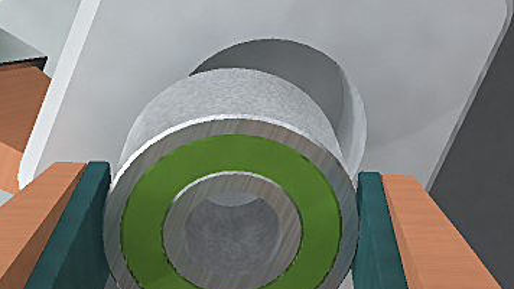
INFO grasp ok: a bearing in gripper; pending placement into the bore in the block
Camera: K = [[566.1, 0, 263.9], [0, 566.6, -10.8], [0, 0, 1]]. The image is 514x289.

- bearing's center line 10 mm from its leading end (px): (232, 225)
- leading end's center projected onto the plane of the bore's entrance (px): (229, 145)
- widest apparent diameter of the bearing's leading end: 217 px
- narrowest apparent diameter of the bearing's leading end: 193 px
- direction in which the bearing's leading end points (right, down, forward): [-0.06, -0.24, 0.97]
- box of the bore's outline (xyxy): [163, 38, 366, 230]

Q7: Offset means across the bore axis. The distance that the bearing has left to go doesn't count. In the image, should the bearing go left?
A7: No

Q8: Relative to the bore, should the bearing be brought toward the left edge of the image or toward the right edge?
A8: It should be brought toward the right edge.
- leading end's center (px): (232, 170)
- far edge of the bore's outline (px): (285, 227)

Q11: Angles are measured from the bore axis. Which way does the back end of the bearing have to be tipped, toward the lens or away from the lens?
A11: Toward the lens

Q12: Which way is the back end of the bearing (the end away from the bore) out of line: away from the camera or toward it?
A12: Away from the camera

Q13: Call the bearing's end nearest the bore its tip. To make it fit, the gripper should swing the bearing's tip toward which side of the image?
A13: Left
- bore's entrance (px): (267, 137)
